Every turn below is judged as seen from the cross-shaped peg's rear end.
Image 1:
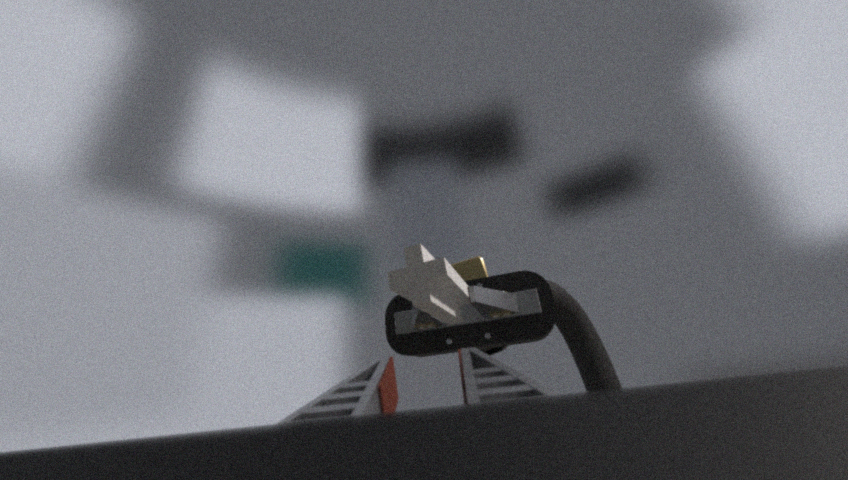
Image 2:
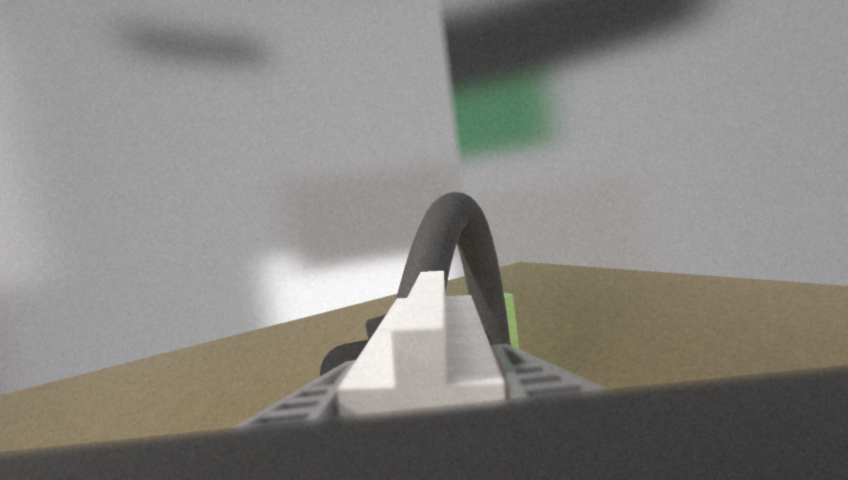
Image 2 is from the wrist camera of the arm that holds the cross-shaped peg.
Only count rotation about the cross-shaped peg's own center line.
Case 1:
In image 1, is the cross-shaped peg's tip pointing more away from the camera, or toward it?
Toward
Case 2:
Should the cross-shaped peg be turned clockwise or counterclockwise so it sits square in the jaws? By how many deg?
4° counterclockwise
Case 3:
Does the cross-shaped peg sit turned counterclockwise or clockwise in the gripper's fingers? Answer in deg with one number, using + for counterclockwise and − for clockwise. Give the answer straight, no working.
-4
